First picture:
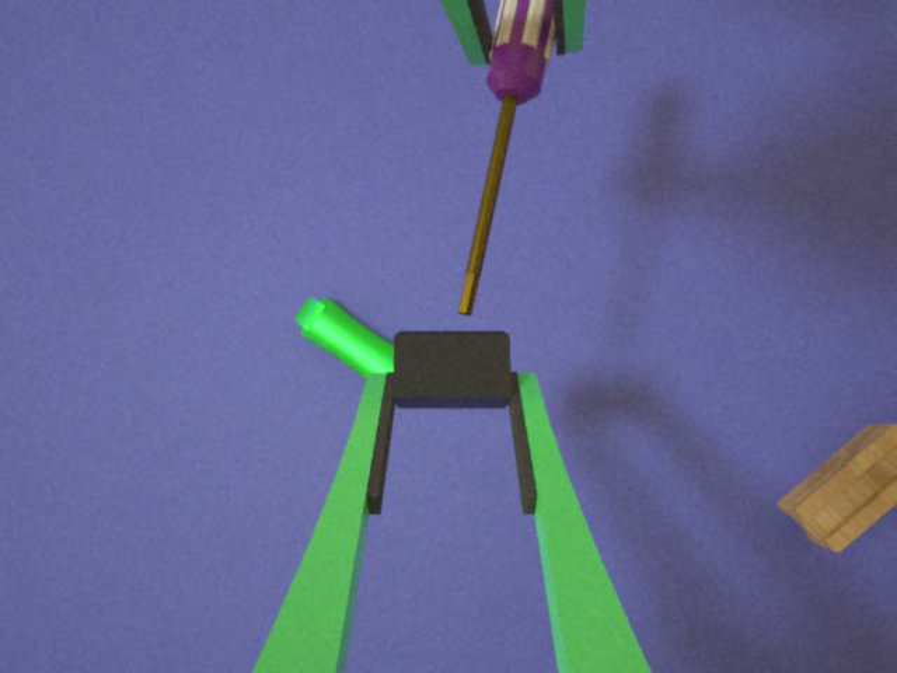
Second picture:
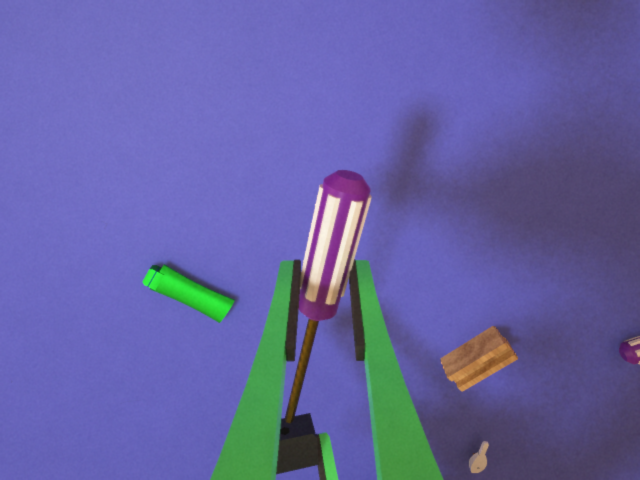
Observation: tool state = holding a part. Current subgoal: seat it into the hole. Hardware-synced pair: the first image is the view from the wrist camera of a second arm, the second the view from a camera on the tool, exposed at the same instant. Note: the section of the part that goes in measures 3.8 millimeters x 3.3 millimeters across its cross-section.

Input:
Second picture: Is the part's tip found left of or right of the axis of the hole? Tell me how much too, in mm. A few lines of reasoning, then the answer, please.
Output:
Tip at (289, 419), hole at (284, 431)
Gap along the axis ≈ 5.5 mm
Pushed straight in, it lands at (290, 430)
Its miss has a component of 5.3 px right
Scale that way ≈ 2.43 px/mm
Offset = 5.3 / 2.43 = 2.2 mm
So: 2.2 mm right
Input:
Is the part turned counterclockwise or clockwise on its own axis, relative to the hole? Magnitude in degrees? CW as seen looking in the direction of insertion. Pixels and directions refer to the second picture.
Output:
Hard to tell from this view: somewhere between 11 deg clockwise and 22 deg counterclockwise. I'd look again from closer, or from another side.
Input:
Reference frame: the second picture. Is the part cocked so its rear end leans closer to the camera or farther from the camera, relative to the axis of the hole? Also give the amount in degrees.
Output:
10 deg closer
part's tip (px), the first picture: (464, 314)
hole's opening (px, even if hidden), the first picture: (455, 336)
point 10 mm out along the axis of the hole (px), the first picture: (455, 297)
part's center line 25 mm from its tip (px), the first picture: (485, 216)
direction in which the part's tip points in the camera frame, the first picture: [-0.21, 0.97, -0.10]
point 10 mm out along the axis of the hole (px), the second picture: (282, 412)
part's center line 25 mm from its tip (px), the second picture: (299, 377)
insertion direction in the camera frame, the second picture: [0.05, 0.93, 0.35]
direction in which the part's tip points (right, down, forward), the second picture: [-0.20, 0.86, 0.47]
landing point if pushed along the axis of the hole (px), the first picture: (464, 336)
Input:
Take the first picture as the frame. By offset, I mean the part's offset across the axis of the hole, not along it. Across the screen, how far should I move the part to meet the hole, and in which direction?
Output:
2.2 mm to the left
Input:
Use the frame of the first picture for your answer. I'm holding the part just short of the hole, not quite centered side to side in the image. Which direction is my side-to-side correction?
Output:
Leftward.
